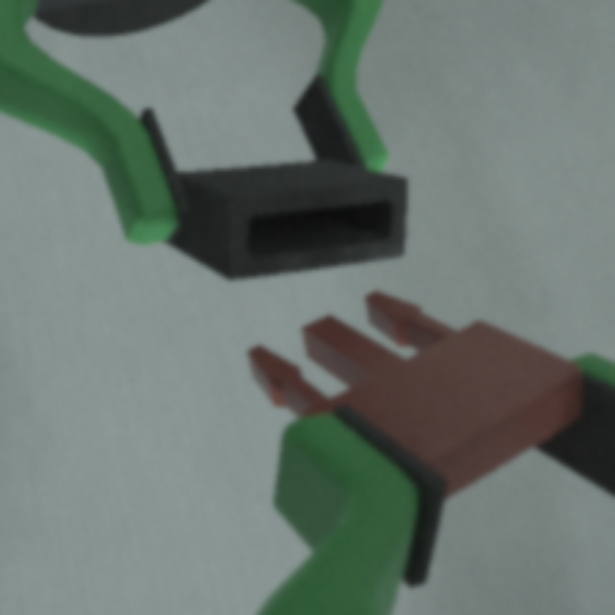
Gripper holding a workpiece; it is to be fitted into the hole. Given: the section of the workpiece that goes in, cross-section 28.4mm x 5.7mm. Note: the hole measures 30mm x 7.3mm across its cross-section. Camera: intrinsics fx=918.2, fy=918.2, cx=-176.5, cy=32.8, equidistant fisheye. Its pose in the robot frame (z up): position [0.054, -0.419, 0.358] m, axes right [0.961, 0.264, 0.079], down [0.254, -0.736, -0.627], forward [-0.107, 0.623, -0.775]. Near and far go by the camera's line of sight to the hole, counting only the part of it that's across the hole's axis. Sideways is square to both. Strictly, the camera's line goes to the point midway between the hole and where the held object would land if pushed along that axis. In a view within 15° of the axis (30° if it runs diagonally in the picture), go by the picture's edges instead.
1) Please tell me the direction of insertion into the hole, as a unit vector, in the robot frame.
[-0.10, 0.62, -0.78]
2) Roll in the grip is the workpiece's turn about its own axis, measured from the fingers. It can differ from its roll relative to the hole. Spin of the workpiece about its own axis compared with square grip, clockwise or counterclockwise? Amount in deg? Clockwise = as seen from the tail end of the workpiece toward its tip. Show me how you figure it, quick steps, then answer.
Across its tip, its midline runs from (249, 365) to (380, 304)
Square in the fingers, that would run from (248, 344) to (380, 324)
So it's rolled about 17° counterclockwise
So: Counterclockwise, 17°
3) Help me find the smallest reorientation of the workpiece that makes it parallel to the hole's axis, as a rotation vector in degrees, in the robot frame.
[-1, 1, 1]
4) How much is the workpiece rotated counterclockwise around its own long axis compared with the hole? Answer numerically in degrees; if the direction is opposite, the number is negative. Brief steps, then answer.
Across its tip, its midline runs from (249, 365) to (380, 304)
Matched to the hole, that would run from (248, 344) to (380, 324)
So it's rolled about 17° counterclockwise
So: 17
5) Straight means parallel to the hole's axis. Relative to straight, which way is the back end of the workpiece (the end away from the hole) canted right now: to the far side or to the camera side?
Camera side
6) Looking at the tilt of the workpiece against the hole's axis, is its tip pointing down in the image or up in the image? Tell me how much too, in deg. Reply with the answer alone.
Up, 1°
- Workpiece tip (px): (316, 334)
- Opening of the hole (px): (323, 228)
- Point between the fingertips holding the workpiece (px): (445, 426)
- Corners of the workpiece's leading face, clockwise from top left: (246, 350), (377, 289), (382, 318), (252, 380)
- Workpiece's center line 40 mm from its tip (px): (450, 422)
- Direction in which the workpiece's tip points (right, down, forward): [0.04, 0.01, 1.00]
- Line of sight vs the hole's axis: 33°
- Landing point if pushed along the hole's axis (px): (294, 321)
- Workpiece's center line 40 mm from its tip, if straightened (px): (459, 418)
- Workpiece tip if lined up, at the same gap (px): (347, 237)
